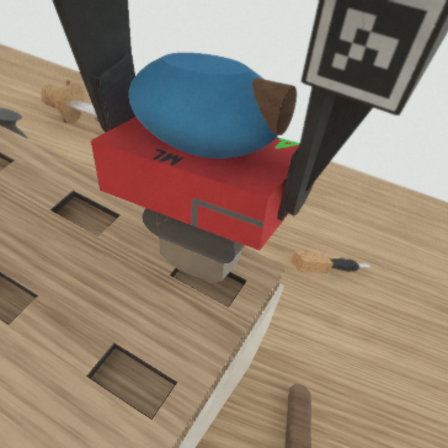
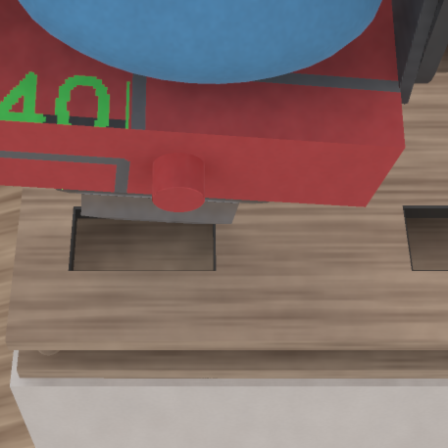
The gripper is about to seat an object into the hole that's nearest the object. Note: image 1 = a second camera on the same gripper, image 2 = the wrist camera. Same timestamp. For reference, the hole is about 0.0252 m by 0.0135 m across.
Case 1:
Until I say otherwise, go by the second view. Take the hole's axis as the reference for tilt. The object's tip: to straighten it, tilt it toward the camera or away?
Toward, by 10°.
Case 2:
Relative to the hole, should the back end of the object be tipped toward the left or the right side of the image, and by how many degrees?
Toward the left side, 6 degrees
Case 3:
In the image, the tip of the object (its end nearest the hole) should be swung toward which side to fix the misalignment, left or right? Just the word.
right
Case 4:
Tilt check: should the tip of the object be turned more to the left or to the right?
right
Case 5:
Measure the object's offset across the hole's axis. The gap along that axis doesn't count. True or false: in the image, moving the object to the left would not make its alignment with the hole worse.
True
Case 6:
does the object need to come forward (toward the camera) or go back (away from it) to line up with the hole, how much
forward, 2.7 mm
